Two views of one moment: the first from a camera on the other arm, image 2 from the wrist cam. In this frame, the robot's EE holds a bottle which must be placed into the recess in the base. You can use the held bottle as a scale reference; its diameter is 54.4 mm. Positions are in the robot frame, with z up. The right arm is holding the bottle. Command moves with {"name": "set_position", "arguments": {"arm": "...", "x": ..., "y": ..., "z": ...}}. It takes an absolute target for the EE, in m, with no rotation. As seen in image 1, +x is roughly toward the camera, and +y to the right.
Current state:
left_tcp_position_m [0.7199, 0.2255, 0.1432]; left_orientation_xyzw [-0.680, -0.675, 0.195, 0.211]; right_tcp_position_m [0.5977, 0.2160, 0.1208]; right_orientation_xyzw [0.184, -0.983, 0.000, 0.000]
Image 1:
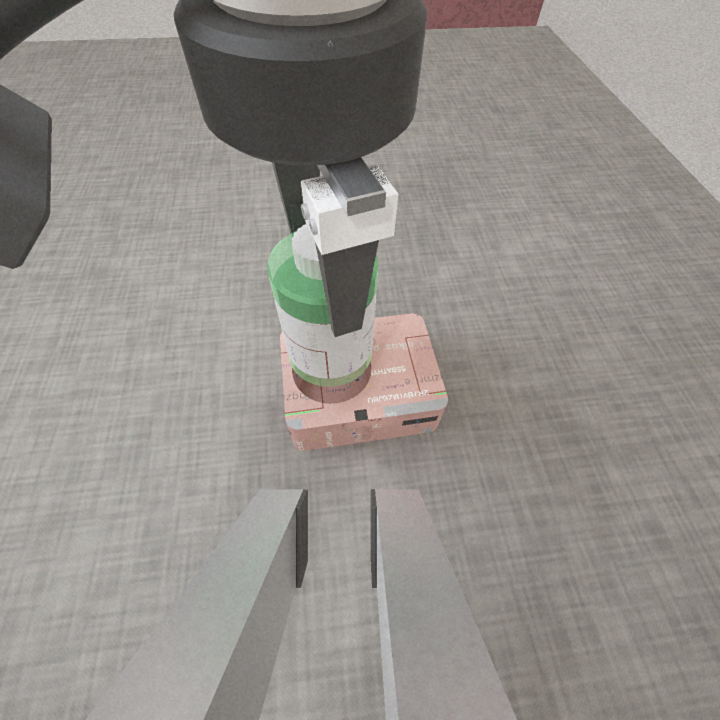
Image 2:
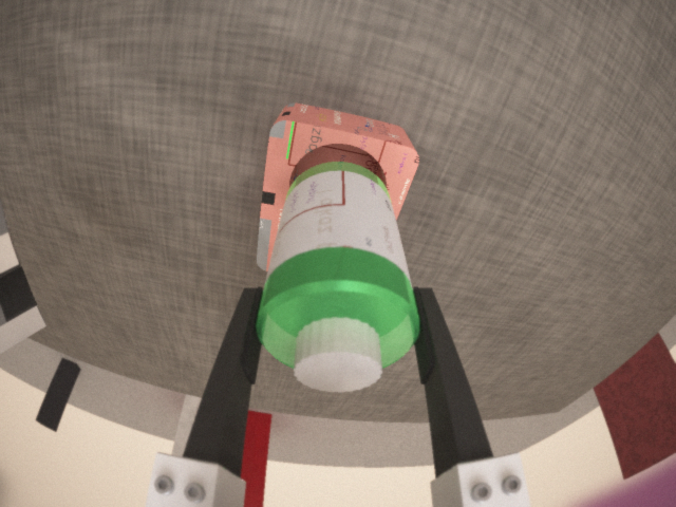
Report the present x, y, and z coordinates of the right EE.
[0.5977, 0.2160, 0.1208]
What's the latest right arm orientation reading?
[0.184, -0.983, 0.000, 0.000]
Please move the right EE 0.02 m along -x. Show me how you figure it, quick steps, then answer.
Now at [0.5977, 0.2160, 0.1208]
Move by [-0.0200, 0.0000, 0.0000]
x: 0.5977 - 0.0200 = 0.5777
y: 0.2160 + 0.0000 = 0.2160
z: 0.1208 + 0.0000 = 0.1208
Answer: {"name": "set_position", "arguments": {"arm": "right", "x": 0.5777, "y": 0.2160, "z": 0.1208}}
